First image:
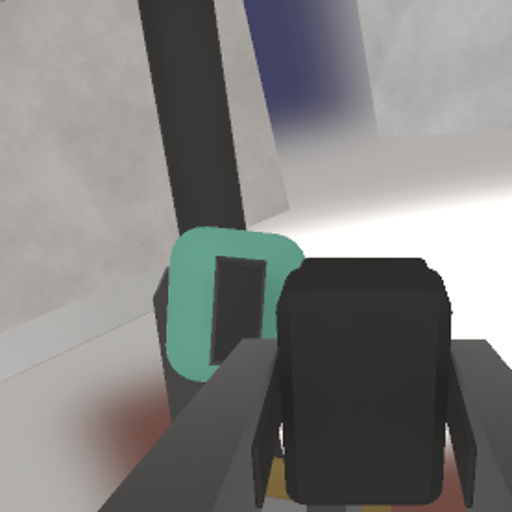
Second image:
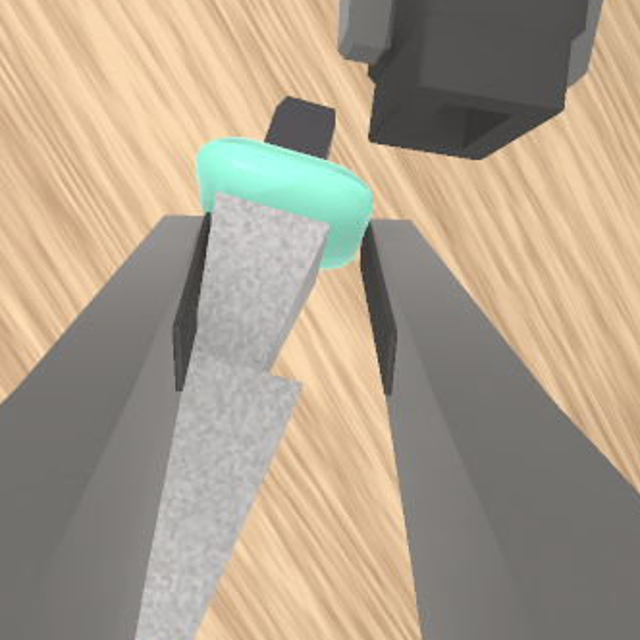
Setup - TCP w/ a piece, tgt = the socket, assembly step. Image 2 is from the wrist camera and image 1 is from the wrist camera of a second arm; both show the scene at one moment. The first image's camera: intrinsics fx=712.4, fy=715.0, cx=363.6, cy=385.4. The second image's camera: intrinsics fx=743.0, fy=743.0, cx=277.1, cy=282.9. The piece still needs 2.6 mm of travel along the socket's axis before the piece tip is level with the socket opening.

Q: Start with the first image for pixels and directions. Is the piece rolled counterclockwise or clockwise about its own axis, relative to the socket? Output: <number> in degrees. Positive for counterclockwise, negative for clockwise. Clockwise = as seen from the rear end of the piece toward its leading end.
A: 7
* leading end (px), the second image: (307, 130)
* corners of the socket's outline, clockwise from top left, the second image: (404, 140), (444, 103), (513, 115), (462, 149)
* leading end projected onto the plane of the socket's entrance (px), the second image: (309, 113)
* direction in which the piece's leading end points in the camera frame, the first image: [0.18, 0.20, -0.96]
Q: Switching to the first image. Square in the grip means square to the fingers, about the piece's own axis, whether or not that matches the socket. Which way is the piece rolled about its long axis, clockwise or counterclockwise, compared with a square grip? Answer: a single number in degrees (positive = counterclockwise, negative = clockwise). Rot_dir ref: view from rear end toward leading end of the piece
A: -2
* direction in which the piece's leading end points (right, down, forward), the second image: [0.29, -0.90, 0.32]
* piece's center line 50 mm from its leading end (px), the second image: (200, 454)
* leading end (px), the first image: (238, 315)
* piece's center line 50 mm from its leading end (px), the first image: (235, 294)
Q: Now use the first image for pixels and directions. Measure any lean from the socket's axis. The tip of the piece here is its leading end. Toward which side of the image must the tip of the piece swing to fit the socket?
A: Left
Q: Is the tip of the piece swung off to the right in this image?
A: Yes.
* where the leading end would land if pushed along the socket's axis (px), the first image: (235, 320)
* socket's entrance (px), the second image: (454, 128)
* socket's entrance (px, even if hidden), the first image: (364, 345)
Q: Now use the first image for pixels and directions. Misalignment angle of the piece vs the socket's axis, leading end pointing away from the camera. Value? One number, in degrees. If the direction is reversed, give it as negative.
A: -16
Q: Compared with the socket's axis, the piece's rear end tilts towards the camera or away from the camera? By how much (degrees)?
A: away, 16°
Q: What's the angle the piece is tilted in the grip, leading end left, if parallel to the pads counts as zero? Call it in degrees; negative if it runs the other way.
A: -16
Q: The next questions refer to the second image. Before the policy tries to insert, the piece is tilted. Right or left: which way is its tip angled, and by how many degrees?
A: Right, 8 degrees
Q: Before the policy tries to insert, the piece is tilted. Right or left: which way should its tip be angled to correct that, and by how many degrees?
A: Left, 8 degrees
